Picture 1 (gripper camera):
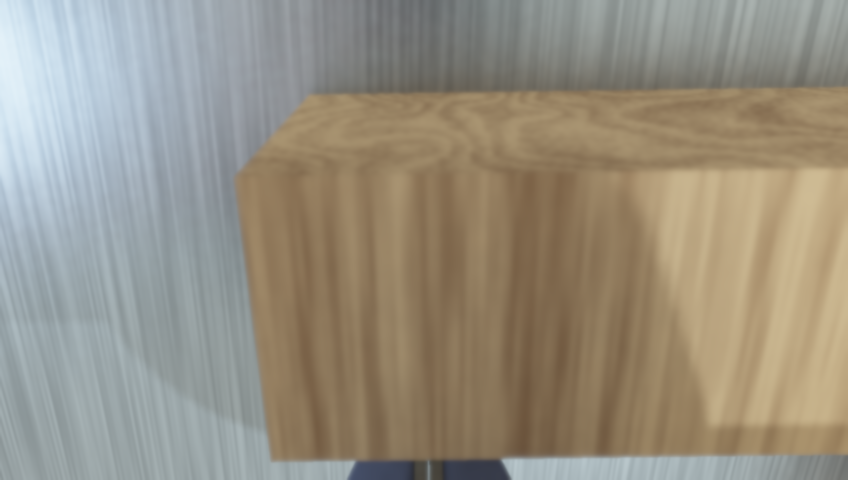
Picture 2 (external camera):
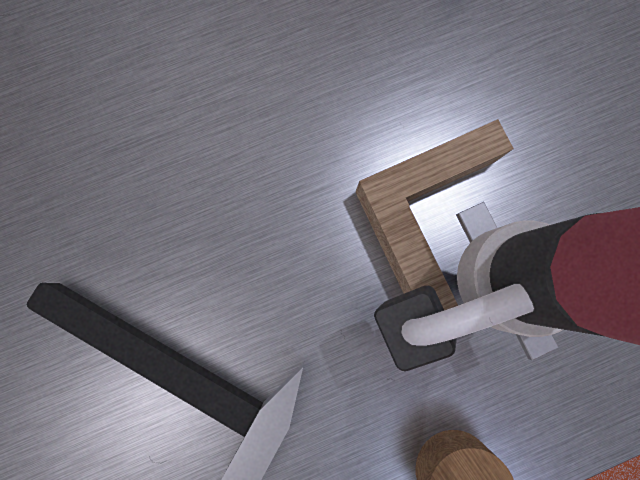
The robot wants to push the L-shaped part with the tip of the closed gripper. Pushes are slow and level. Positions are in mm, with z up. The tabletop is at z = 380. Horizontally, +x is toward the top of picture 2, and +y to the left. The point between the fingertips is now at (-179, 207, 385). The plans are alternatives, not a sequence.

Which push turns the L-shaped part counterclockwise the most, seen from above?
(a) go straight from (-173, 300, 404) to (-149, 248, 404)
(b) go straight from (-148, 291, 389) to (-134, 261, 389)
(a)

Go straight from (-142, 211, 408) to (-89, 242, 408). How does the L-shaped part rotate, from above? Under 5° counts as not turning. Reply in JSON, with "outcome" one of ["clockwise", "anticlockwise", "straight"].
{"outcome": "anticlockwise"}

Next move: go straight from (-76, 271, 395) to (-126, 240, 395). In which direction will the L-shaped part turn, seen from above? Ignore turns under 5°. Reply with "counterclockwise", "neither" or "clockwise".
neither

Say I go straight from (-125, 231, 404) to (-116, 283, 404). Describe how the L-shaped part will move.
It slides along with almost no turn.

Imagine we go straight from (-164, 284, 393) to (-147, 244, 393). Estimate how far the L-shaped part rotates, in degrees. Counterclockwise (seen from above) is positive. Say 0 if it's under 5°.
8

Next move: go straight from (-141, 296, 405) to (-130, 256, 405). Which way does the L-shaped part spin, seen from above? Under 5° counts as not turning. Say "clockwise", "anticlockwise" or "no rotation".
no rotation

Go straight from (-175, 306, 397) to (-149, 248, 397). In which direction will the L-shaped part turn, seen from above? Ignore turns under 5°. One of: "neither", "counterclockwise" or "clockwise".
counterclockwise

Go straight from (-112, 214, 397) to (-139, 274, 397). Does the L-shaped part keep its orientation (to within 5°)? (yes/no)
yes

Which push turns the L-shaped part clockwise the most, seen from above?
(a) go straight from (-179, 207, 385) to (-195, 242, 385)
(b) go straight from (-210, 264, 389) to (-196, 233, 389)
(a)
